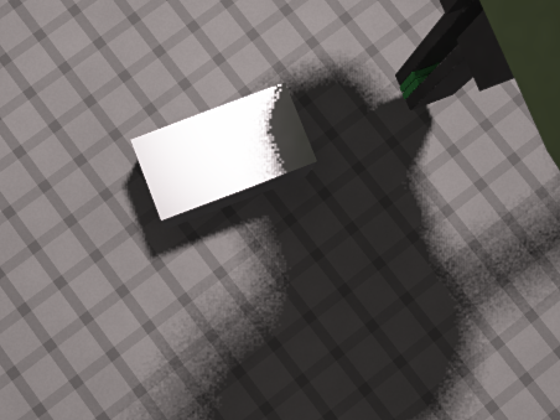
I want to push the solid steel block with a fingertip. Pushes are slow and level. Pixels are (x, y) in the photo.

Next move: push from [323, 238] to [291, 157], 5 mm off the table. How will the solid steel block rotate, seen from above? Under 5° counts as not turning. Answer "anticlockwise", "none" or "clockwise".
anticlockwise
